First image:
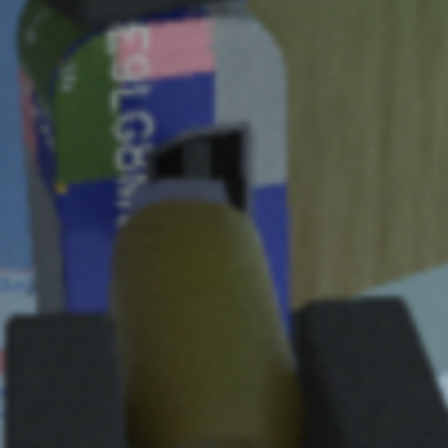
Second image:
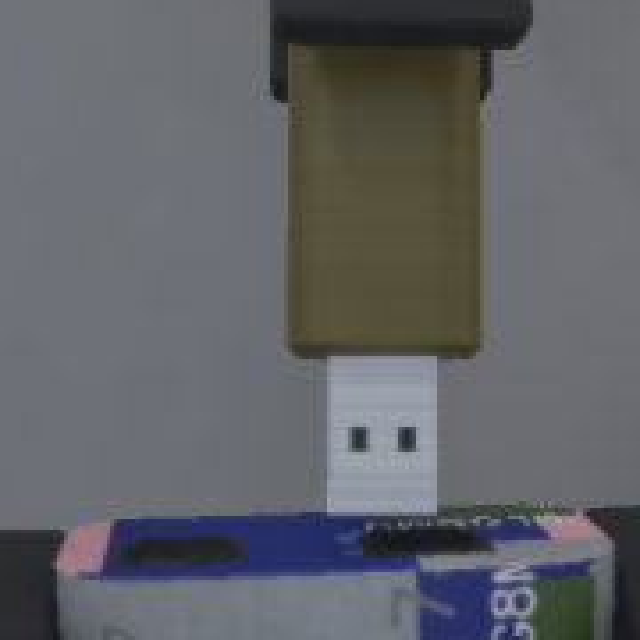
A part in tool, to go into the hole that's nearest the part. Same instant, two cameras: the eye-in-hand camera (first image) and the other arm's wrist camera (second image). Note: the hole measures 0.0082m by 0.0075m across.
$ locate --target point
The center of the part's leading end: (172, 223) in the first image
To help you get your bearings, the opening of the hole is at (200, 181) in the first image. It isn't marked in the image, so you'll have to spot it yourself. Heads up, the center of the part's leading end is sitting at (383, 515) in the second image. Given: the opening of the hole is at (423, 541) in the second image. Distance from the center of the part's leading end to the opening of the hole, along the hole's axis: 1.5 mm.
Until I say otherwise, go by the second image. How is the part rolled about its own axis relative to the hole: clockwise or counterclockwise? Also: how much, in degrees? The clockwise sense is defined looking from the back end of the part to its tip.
Clockwise, 8°

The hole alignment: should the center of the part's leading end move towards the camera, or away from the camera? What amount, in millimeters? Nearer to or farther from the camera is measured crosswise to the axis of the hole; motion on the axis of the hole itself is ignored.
Towards, 2.5 mm

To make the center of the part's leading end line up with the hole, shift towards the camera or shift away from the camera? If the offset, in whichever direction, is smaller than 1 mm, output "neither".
Towards

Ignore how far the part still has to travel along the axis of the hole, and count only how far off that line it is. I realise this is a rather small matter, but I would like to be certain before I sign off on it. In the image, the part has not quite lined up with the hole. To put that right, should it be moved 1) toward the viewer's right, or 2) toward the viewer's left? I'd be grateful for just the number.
1

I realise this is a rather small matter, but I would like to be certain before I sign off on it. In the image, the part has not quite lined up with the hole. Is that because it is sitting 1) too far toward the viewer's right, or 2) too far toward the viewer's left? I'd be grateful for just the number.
2

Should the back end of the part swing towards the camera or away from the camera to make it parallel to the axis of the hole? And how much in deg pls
Towards, 11°

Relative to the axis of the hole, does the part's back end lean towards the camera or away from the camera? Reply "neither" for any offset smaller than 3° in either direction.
Away

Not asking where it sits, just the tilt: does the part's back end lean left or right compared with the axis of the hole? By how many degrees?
Right, 1°
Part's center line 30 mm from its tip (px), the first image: (202, 402)
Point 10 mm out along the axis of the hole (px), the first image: (234, 234)
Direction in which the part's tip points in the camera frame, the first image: [-0.08, -0.30, 0.95]
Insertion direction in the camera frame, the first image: [-0.27, -0.33, 0.91]
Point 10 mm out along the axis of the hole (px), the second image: (421, 407)
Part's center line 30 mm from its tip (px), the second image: (384, 122)
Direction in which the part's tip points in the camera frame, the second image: [-0.01, 0.99, -0.10]
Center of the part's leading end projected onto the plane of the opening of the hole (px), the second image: (383, 534)
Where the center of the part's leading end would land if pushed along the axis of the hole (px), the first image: (167, 215)
